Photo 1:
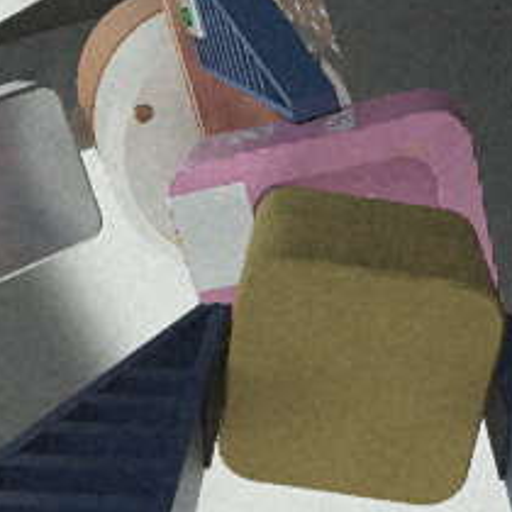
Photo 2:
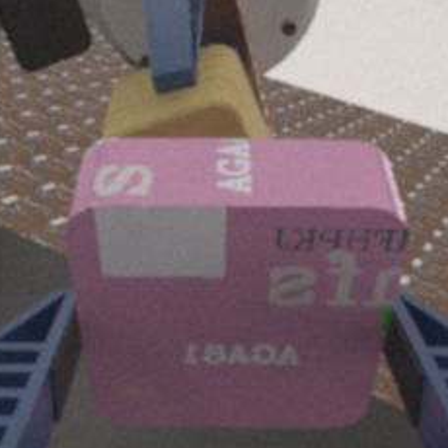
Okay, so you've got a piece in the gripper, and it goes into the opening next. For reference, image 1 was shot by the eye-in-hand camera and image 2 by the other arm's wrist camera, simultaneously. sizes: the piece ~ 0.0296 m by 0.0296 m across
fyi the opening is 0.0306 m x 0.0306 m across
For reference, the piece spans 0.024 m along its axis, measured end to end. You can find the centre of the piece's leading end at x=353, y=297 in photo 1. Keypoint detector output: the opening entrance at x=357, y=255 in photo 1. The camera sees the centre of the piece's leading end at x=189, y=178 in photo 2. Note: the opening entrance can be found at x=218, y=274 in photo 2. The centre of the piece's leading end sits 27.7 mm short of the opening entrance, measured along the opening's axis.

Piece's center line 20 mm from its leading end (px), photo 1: x=356, y=373
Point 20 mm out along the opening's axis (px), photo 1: x=360, y=309
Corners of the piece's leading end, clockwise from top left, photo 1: x=263, y=184, x=480, y=216, x=436, y=401, x=237, y=372
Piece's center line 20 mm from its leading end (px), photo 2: x=192, y=124
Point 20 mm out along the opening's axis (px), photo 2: x=218, y=202
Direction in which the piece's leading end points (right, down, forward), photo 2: [-0.01, 0.66, -0.75]
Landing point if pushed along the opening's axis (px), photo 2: x=184, y=275
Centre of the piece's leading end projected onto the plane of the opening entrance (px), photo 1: x=351, y=223
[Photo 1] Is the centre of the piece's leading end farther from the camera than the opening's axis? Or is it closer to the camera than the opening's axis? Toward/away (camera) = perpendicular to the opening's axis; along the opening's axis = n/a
Closer
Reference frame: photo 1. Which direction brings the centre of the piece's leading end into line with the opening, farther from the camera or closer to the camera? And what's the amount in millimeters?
Farther, 5.8 mm
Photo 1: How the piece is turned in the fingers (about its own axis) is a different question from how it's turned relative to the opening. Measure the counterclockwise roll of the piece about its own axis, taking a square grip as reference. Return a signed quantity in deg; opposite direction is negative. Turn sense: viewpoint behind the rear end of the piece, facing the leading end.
-7
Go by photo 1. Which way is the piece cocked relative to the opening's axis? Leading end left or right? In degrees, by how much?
0 deg
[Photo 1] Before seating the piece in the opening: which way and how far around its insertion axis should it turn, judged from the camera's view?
counterclockwise 22°
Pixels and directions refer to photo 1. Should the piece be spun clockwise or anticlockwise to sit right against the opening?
anticlockwise
